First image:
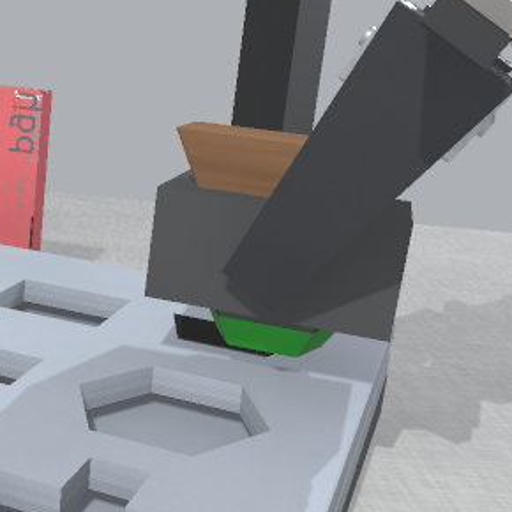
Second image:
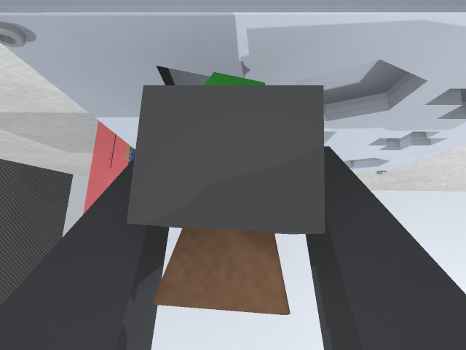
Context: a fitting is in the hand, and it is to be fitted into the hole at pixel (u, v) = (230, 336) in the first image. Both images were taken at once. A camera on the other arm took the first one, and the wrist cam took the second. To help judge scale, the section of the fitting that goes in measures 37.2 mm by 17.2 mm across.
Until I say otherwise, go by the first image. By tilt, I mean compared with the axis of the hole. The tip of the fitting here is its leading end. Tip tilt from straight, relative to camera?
3° toward the camera.
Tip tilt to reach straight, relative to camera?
3° away from the camera.
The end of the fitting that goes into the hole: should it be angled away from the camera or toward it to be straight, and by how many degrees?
Away from the camera, 3°
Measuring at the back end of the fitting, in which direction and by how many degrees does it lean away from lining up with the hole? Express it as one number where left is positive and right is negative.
-2°
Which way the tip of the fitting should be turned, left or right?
It should be turned to the right.
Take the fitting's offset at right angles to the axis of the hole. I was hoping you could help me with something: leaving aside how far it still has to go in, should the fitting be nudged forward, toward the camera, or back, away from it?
back
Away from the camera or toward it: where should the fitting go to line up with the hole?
Away from it
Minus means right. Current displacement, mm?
-9.2 mm
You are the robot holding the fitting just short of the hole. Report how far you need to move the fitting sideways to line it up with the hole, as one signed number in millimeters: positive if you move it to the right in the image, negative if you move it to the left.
-9.2 mm
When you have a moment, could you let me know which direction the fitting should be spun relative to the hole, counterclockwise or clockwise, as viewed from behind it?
Clockwise
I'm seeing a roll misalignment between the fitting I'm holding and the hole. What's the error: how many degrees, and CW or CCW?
5° CCW
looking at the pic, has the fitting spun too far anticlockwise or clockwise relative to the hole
anticlockwise
